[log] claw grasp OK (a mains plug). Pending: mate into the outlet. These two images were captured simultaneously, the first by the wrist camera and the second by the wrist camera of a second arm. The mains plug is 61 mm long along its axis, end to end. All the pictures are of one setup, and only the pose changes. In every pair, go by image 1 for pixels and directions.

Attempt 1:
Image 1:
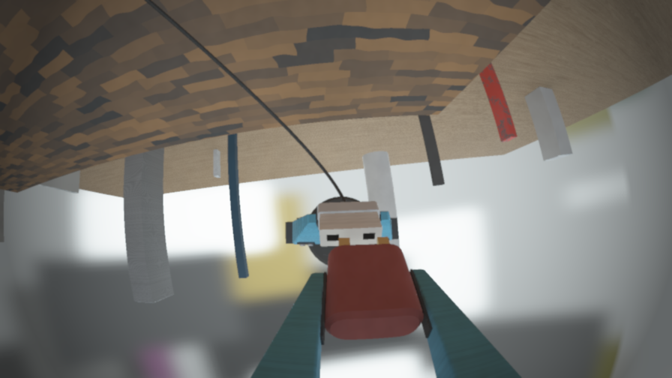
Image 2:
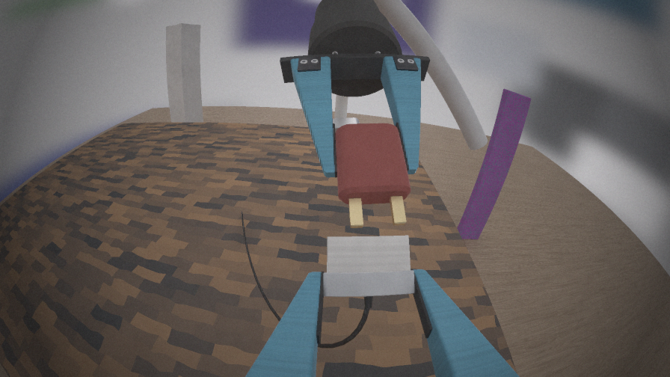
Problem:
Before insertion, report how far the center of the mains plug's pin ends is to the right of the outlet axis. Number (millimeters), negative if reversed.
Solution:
6.9

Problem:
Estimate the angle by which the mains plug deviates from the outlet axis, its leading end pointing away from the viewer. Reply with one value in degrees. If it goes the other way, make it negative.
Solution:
6

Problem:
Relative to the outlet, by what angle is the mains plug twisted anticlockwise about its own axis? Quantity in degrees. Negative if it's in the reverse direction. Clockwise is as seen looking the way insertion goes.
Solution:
0

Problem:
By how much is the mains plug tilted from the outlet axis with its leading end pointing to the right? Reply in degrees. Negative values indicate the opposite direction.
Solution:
2

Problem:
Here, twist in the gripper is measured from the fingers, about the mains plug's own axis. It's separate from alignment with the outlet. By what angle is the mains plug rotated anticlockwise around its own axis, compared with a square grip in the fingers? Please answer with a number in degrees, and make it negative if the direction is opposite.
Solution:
0

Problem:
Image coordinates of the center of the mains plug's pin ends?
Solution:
[363, 239]

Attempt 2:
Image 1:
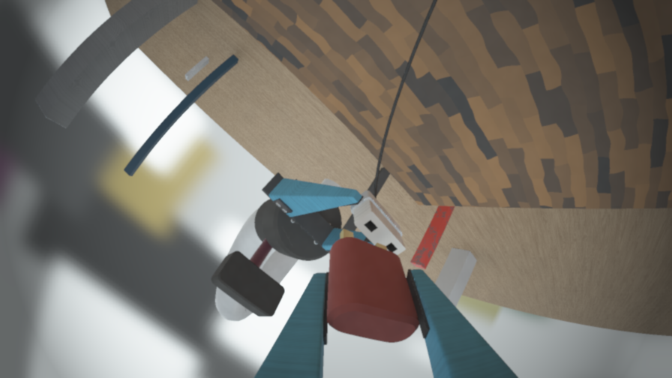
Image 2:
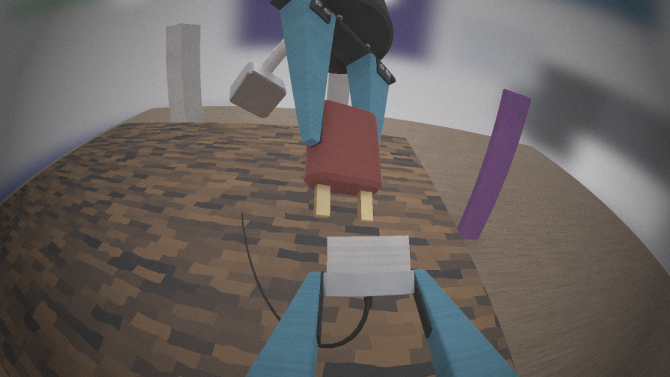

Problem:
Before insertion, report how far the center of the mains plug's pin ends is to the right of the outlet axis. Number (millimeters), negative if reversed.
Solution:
-10.8

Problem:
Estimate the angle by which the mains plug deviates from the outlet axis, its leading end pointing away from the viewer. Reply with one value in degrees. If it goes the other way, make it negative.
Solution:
0

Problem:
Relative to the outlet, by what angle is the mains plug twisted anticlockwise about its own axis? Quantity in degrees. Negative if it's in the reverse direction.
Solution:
23

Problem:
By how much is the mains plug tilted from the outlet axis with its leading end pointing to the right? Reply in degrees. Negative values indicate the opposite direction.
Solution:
0

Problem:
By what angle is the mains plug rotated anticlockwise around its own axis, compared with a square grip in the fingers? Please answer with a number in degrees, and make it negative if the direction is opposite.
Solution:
-27

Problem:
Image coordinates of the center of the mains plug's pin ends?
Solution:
[363, 239]

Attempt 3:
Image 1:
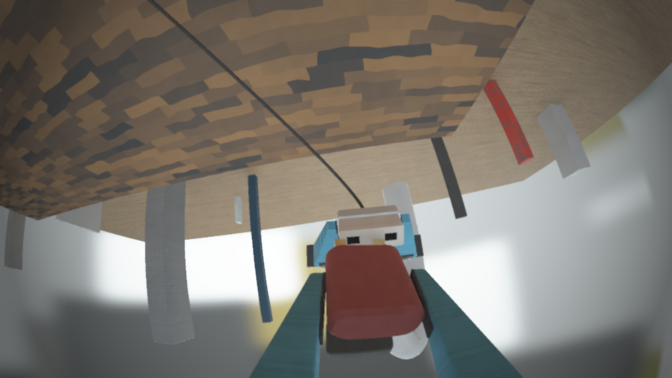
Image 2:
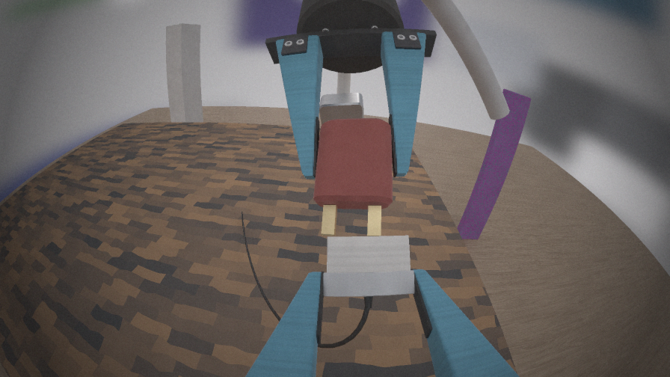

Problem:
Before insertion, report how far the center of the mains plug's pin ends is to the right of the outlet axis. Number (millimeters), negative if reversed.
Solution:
-7.8

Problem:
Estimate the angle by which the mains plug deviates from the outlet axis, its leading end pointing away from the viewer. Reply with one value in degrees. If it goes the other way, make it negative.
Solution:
-4

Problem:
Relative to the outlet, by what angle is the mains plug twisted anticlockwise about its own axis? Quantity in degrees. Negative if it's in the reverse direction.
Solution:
-9

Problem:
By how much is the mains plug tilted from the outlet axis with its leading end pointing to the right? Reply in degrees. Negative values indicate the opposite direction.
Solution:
-3

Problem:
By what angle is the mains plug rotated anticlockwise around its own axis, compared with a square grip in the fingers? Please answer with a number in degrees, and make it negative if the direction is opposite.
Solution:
-4

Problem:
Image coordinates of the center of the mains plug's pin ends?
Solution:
[358, 241]
